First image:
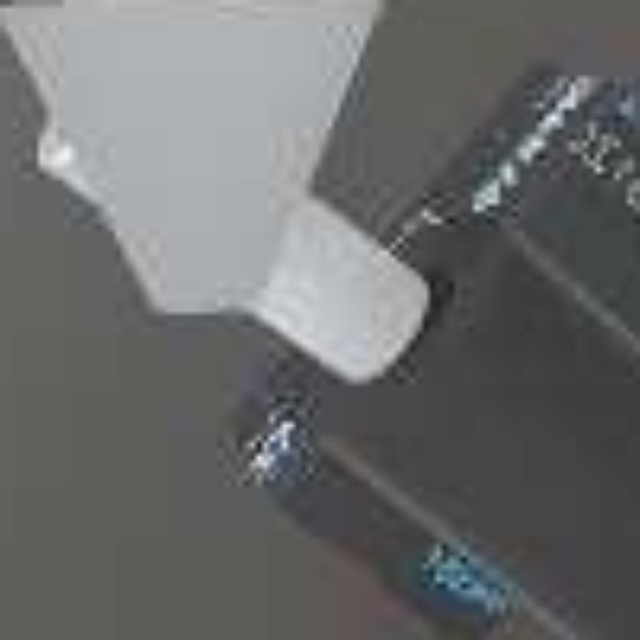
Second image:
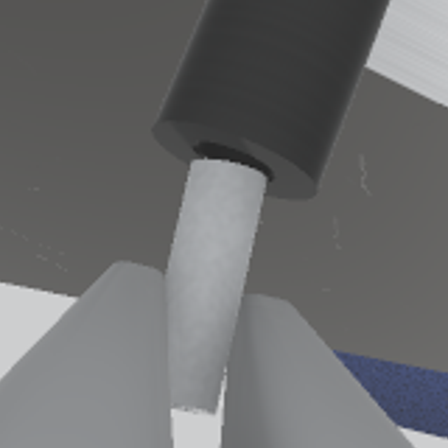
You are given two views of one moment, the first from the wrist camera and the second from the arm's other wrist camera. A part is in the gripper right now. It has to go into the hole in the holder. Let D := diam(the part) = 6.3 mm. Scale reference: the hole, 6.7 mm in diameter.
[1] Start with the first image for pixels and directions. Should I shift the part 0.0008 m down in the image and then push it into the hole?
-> Not yet. That move goes the wrong way. Swing the part's rear end 4° up in the image and 8° away from the camera, pivoting on its tip. Shift the part 0.0008 m up in the image. Then slide it straight in.
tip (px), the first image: [383, 327]
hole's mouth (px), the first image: [404, 324]
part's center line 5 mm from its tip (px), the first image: [310, 274]
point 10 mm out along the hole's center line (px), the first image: [257, 199]
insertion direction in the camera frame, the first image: [0.73, 0.60, 0.33]
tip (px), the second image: [229, 171]
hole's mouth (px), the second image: [233, 161]
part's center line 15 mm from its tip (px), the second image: [189, 350]
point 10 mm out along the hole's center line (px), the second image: [188, 274]
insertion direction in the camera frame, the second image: [0.35, -0.92, 0.17]
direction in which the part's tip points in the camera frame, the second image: [0.21, -0.97, 0.14]
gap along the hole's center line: 0.0006 m
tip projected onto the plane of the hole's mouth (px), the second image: [232, 164]
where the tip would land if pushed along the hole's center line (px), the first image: [392, 335]
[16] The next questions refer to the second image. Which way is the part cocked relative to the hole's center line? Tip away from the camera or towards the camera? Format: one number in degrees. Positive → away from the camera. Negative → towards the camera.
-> -1
